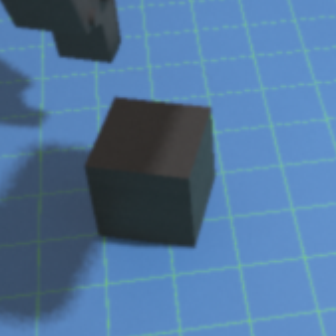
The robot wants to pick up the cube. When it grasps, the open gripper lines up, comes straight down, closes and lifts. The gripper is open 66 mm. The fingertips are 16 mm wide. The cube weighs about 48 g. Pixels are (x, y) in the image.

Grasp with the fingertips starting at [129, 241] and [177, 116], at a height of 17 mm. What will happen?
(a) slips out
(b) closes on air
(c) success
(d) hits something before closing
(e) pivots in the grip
c
